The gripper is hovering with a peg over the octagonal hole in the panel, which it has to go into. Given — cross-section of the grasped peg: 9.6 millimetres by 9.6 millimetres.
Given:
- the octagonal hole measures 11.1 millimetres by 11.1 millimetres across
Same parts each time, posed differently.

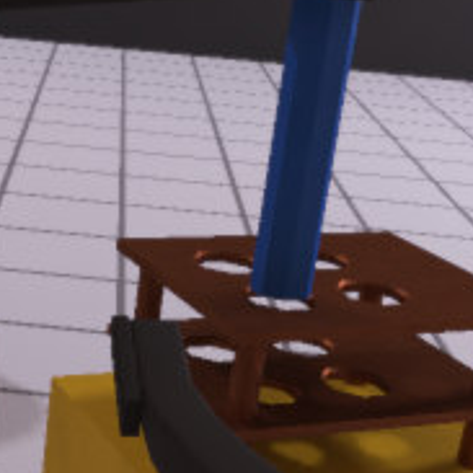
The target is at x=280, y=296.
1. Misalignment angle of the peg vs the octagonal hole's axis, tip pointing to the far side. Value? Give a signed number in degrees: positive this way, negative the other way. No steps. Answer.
0

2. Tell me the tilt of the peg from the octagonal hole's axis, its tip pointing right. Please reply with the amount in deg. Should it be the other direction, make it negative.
0

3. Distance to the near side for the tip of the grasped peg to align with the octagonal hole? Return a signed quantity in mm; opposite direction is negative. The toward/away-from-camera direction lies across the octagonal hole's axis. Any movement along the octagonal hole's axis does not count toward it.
-0.2

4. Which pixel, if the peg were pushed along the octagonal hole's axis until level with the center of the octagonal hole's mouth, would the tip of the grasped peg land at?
x=279, y=296

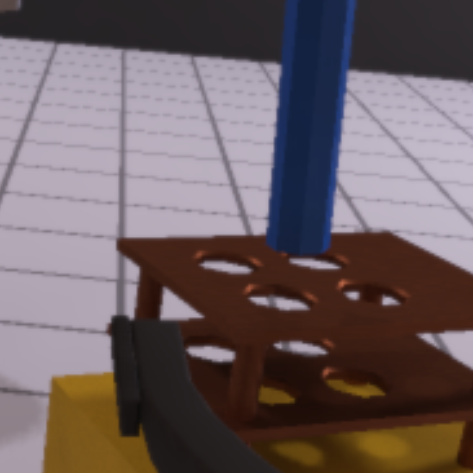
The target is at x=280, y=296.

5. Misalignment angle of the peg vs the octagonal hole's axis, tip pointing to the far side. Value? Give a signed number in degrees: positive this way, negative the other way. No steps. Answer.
2

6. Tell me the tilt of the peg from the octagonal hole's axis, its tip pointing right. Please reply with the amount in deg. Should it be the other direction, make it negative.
4

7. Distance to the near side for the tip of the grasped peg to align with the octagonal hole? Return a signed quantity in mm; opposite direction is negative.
-0.4

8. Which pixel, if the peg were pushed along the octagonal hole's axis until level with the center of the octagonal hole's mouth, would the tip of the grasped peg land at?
x=288, y=298

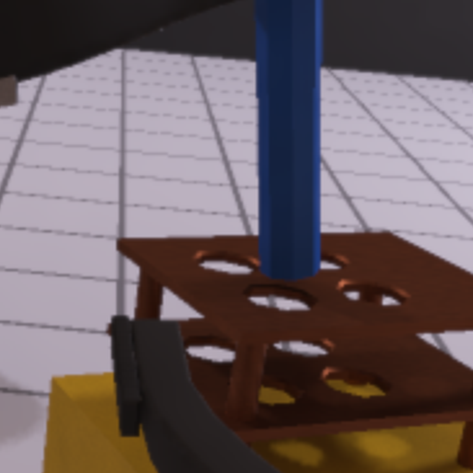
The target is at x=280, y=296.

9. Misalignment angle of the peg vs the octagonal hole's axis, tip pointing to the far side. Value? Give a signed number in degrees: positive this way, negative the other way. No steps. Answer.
5

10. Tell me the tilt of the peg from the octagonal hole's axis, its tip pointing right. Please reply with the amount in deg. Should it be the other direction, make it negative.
9

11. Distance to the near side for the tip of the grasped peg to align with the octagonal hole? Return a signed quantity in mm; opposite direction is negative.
8.1

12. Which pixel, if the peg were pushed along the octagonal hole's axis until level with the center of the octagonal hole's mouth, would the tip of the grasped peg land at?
x=287, y=282

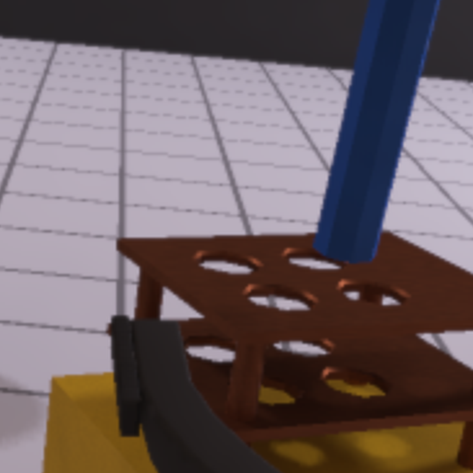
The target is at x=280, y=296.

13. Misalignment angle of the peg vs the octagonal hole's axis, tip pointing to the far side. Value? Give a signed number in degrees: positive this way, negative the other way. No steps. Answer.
5

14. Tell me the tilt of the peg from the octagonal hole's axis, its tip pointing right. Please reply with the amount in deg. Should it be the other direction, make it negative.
-3

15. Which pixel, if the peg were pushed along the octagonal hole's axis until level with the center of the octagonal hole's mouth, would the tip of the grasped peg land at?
x=334, y=304

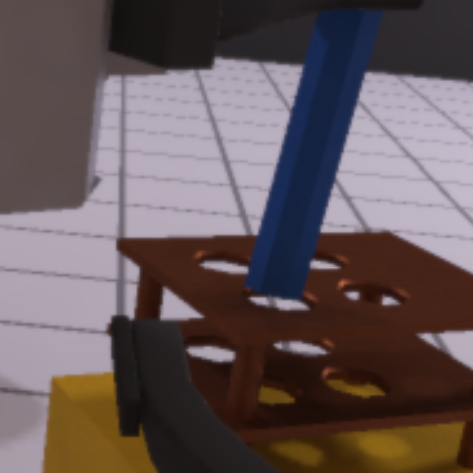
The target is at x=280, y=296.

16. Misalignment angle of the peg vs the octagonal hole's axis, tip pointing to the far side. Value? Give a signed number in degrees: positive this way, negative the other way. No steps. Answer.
-6

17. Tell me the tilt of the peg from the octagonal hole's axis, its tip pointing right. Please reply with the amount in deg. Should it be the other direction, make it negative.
-6

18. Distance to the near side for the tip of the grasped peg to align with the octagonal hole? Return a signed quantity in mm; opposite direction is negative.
-0.8

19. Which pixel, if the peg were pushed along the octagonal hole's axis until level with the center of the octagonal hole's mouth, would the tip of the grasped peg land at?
x=271, y=296

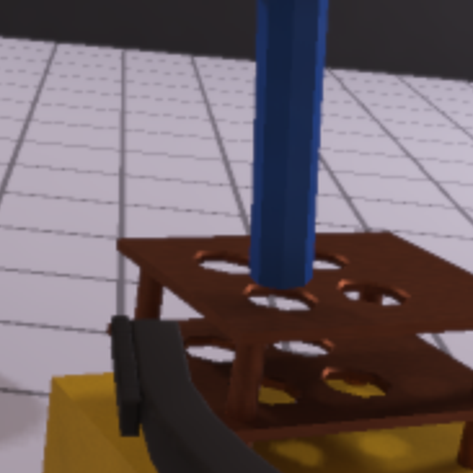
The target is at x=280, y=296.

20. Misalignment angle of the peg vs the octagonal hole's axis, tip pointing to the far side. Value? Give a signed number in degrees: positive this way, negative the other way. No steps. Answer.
8

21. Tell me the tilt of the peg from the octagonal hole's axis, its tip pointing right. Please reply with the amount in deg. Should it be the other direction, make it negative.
6

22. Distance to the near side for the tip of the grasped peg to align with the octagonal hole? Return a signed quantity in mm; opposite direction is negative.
-0.5

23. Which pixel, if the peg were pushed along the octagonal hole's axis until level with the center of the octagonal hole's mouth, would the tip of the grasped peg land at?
x=277, y=296

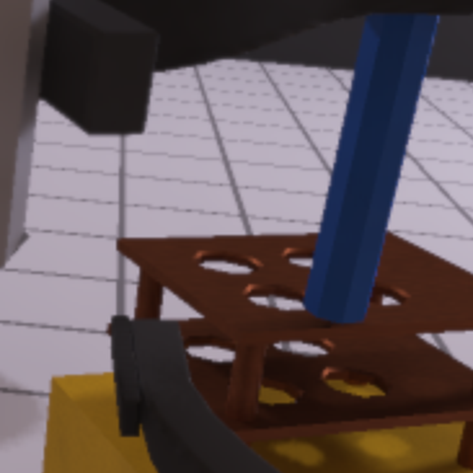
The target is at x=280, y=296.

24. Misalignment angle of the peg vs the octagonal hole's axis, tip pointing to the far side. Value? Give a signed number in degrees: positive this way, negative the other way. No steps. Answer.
5

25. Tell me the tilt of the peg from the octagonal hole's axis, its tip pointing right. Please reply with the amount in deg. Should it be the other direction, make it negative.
-3

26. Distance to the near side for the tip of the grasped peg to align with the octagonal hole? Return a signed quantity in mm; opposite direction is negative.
-9.3

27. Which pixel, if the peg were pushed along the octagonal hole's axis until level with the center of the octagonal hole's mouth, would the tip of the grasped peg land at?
x=332, y=322

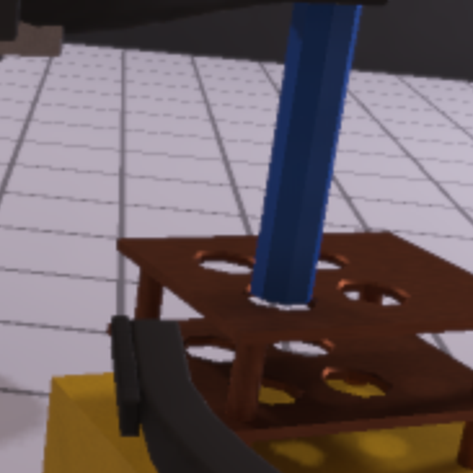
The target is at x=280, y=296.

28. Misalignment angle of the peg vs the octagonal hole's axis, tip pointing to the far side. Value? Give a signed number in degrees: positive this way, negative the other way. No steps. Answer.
0

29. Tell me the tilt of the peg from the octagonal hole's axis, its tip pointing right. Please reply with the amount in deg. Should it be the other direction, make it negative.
0

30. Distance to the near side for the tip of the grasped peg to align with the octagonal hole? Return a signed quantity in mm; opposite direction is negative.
0.0

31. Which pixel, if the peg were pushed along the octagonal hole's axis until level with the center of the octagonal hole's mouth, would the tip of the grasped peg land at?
x=280, y=296
